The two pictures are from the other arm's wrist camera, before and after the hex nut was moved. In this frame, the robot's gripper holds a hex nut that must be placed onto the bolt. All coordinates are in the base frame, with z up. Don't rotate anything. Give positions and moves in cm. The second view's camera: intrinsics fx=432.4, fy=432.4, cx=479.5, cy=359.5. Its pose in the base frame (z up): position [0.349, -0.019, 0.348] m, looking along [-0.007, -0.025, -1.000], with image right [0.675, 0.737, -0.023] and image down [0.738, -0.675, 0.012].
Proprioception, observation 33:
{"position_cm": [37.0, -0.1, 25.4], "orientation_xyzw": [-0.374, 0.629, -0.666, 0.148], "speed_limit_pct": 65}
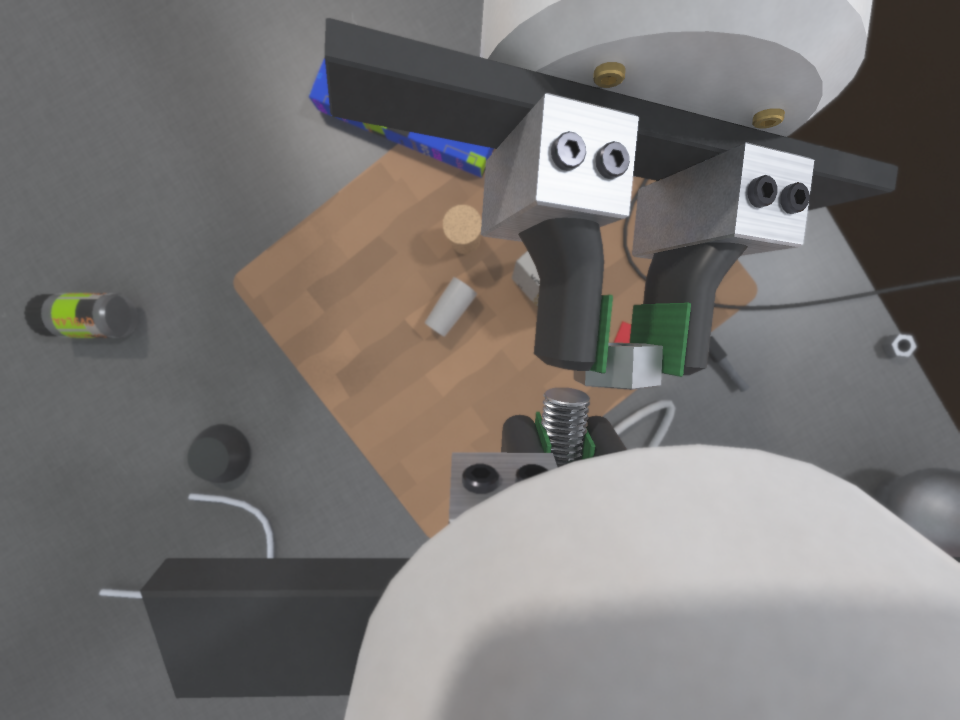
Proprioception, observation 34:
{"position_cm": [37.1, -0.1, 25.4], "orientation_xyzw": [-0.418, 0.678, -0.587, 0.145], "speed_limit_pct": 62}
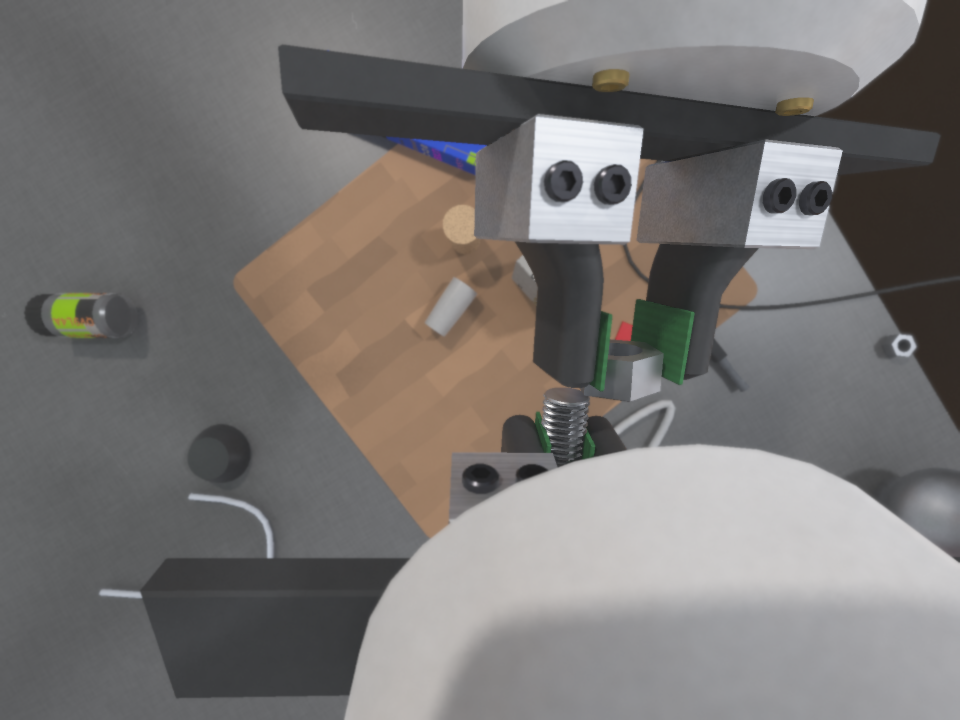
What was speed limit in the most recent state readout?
62%

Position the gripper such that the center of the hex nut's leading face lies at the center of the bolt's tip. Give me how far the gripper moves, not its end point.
[-0.6, -0.9, 0.3]
